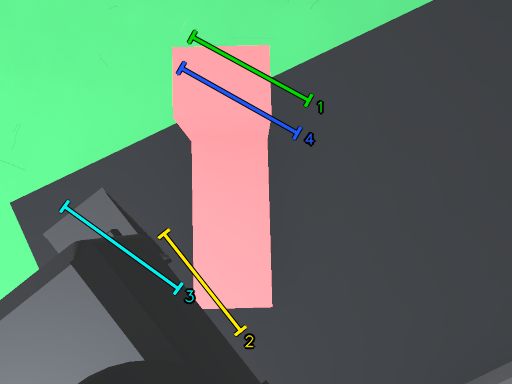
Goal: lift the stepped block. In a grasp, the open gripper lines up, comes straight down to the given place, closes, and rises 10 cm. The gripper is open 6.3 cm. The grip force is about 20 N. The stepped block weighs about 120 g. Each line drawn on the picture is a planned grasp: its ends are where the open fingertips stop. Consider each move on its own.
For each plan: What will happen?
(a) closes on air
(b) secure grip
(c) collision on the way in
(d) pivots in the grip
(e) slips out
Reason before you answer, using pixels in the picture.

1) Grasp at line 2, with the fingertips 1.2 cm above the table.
Open fingertips: (163, 233) and (240, 330)
Way in: clear.
The fingers overlap it by 0.6 cm from their tips.
They meet a corner or a slope.
That's too steep for friction to hold.
Answer: e

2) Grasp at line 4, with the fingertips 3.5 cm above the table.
Open fingertips: (181, 68) and (297, 133)
Way in: clear.
The fingers overlap it by 2.9 cm from their tips.
Width at the pads: 4.5 cm
Once gripped, the pads press on it head-on.
Weight: about 120 g
Center of mass: (229, 161), 3.1 cm horizontally from the middle of where it's gripped
The pads can hold that.
Answer: b
